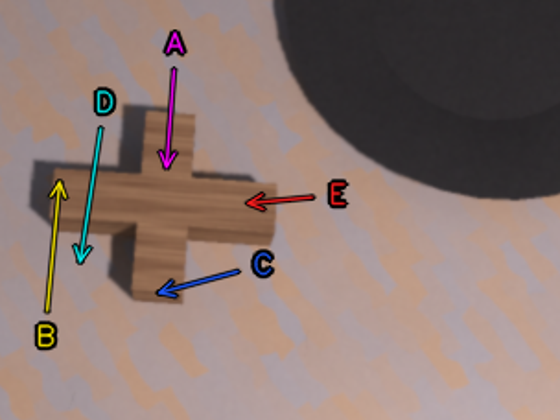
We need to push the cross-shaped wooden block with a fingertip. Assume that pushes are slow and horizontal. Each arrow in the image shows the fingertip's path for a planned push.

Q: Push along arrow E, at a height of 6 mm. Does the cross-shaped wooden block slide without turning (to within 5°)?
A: Yes
